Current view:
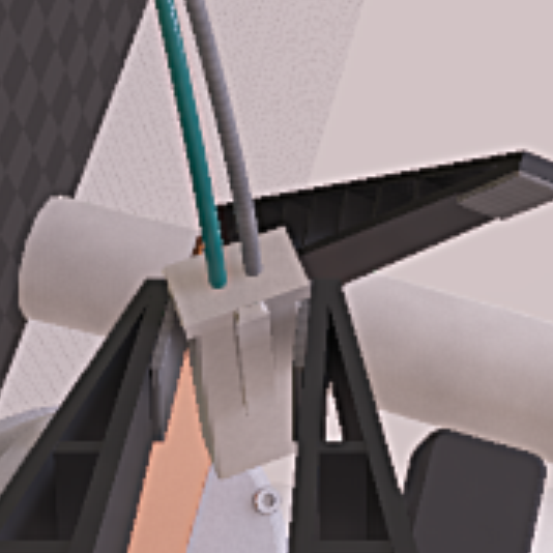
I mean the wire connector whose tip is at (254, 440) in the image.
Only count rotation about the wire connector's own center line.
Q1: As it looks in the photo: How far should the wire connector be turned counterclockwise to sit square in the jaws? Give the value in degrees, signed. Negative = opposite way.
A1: -22

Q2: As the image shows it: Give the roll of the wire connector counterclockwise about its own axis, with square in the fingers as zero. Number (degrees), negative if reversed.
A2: 22

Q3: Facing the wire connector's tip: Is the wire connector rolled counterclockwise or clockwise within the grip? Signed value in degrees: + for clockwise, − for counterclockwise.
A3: 22

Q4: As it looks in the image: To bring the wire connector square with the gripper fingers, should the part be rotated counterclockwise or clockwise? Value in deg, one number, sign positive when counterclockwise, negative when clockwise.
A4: -22
